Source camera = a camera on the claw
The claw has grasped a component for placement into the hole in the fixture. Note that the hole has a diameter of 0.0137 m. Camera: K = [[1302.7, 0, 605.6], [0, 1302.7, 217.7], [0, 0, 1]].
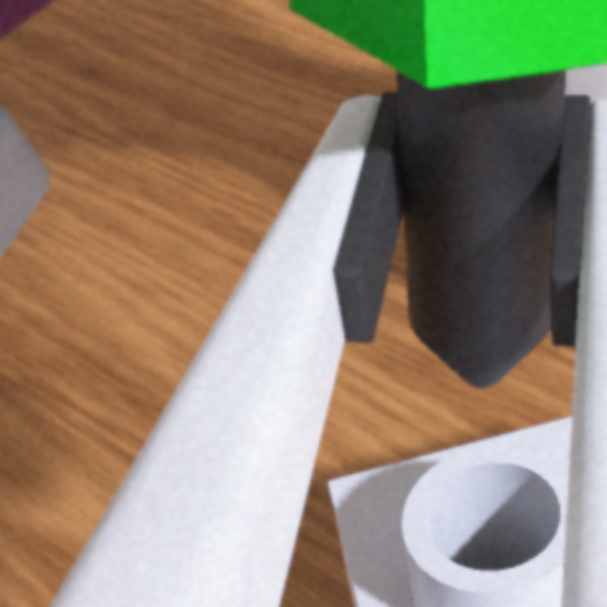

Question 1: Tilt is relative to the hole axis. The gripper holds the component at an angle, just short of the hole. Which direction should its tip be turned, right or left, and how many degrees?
Right, 3 degrees
